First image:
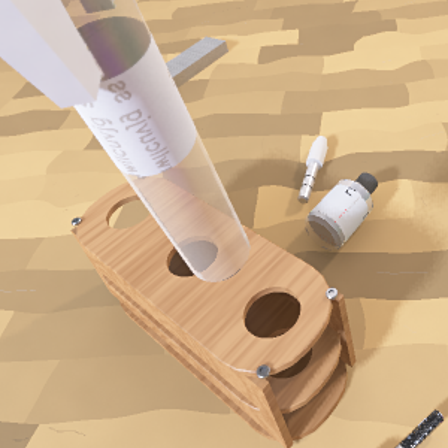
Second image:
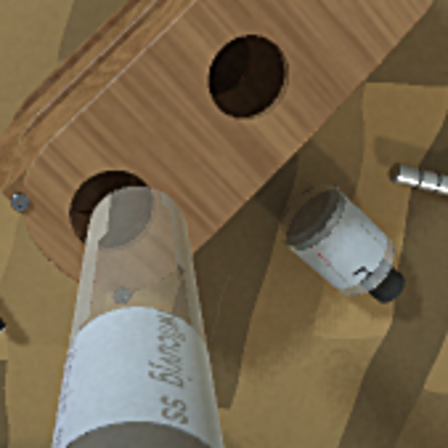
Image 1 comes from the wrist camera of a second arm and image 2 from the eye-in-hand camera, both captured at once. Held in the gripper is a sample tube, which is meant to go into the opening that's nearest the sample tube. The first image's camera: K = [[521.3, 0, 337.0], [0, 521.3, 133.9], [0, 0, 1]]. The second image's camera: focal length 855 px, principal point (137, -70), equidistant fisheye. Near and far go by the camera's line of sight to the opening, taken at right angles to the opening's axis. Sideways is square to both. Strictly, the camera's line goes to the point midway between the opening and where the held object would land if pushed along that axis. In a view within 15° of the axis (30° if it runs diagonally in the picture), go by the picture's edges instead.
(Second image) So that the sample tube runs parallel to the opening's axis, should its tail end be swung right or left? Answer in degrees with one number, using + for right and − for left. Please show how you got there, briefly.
Tip at (137, 230)
50 mm back along its center line: (137, 356)
If it were straight, that would be at (218, 354)
The difference has a component of 68.6 px left
At about 7.48 px/mm, that's 68.6 / 7.48 = 9.2 mm
Its tail end leans asin(9.2 / 50) = 11° that way, so its tip points right
Answer: 11
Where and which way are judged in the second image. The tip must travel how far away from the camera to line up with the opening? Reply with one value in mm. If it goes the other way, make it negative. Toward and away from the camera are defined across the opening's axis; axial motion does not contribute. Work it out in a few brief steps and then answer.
The second image: tip at (137, 230), opening at (112, 211)
The first image: tip at (220, 254), opening at (271, 311)
Let g be the gap along the axis, d the offset away from the second image's camera, and s the offset to the right in the second image
s ≈ 2.4 mm
In the second image it looks 5.5 mm out along the axis: 0.37 g + 0.93 d - 0.01 s = 5.5
In the first image it looks 21.0 mm out along the axis: 0.59 g + 0.22 d + 0.78 s = 21.0
Solving: g = 35.5 mm, d = -8.2 mm
Answer: 8.2
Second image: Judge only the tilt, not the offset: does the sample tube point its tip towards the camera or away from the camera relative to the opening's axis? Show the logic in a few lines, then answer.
Tip at (137, 230)
50 mm back along its center line: (137, 356)
If it were straight, that would be at (218, 354)
The difference has a component of 34.8 px towards the camera
At about 6.18 px/mm, that's 34.8 / 6.18 = 5.6 mm
Its tail end leans asin(5.6 / 50) = 6° that way, so its tip points away from the camera
Answer: Away
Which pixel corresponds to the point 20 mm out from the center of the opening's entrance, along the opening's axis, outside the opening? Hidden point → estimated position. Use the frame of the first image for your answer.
(259, 275)
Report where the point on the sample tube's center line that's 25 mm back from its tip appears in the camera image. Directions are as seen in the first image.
(194, 210)
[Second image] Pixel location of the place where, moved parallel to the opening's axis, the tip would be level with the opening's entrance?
(103, 176)
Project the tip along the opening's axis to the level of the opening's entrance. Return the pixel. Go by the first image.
(247, 321)
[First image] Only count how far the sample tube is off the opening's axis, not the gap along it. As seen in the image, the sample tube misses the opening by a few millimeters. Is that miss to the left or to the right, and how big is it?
To the left, 8.8 mm
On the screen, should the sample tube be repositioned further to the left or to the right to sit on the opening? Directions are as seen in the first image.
It should be repositioned further to the right.
